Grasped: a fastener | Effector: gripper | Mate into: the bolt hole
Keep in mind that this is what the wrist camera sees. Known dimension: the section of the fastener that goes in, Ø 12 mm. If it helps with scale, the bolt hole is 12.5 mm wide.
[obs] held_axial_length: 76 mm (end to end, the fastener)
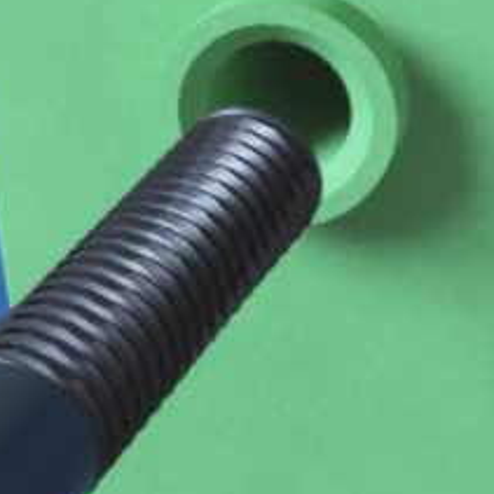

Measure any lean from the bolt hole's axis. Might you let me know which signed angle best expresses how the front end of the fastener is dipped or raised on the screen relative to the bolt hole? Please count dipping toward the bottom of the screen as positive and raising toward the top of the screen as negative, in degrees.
-8°

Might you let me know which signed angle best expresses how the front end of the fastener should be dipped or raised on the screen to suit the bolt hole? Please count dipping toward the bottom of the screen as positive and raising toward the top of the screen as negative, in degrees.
+8°

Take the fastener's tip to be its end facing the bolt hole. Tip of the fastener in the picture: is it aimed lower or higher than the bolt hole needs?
higher

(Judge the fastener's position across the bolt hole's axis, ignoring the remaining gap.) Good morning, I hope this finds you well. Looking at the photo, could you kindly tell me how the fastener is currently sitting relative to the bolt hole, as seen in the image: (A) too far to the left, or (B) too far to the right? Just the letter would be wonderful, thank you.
B

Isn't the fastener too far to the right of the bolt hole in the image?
Yes

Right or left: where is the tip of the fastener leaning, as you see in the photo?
right

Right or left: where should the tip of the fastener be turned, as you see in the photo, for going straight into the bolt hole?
left

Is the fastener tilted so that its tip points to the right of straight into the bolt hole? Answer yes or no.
yes
